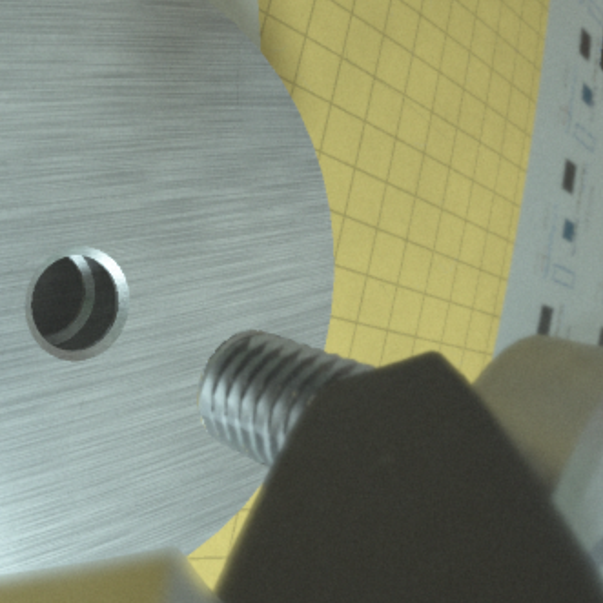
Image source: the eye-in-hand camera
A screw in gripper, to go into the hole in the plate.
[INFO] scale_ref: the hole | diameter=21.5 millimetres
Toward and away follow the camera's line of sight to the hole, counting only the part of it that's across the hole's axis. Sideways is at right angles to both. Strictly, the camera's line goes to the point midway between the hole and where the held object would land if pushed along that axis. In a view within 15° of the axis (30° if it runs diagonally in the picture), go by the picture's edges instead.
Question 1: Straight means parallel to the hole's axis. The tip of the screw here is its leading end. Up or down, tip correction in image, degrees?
Down 3°

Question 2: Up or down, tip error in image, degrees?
Up 3°

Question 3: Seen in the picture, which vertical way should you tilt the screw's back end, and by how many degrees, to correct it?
Up, 3°

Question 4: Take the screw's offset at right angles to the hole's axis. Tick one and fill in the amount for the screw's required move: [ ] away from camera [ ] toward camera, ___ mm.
Toward camera, 6.6 mm

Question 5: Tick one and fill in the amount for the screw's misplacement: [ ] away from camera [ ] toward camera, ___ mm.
Away from camera, 6.6 mm

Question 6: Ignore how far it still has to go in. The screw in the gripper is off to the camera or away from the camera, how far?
Away from the camera, 6.6 mm.

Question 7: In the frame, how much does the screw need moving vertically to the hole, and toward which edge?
4.2 mm, toward the top edge

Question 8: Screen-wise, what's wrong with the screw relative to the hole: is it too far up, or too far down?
It's too far down on the screen.

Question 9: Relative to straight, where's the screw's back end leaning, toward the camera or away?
It's leaning away from the camera.

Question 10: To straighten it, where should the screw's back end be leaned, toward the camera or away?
It should be leaned toward the camera.
